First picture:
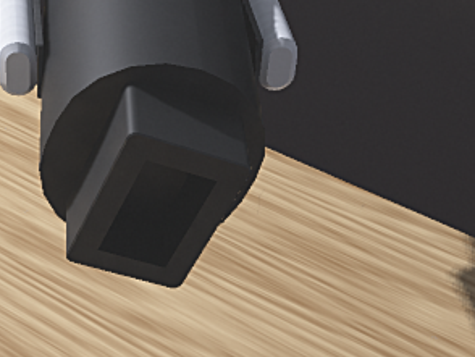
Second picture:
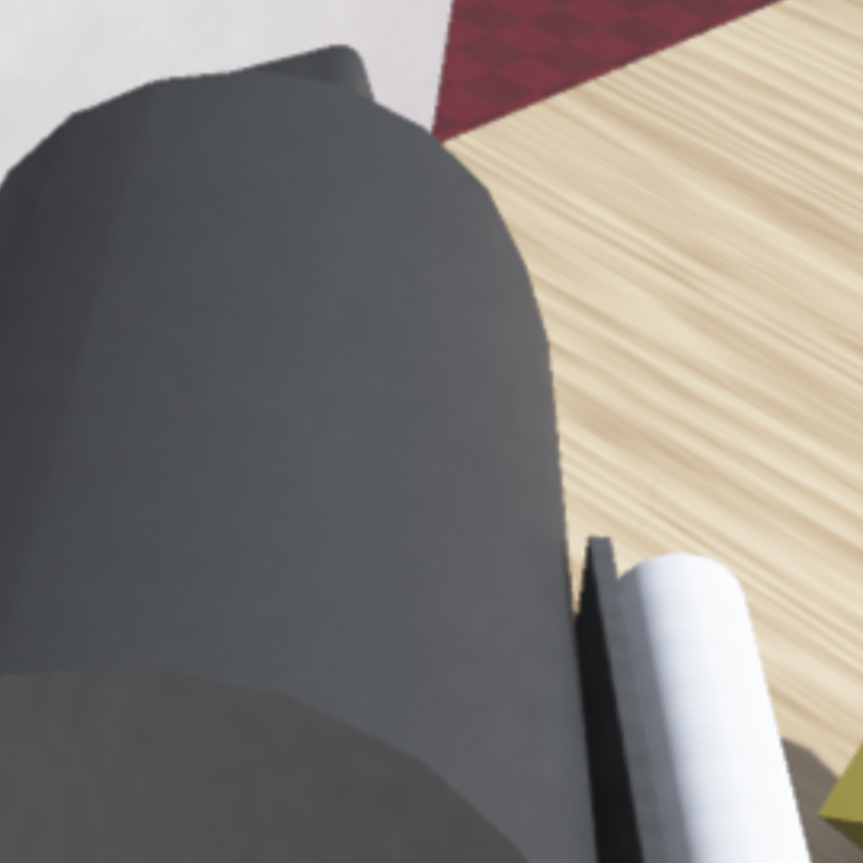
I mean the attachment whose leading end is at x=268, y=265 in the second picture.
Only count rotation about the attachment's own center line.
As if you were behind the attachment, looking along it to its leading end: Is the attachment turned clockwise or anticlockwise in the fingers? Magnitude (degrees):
anticlockwise, 20.0°
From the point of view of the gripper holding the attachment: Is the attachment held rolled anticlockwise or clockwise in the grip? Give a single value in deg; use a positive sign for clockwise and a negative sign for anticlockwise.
-20.0
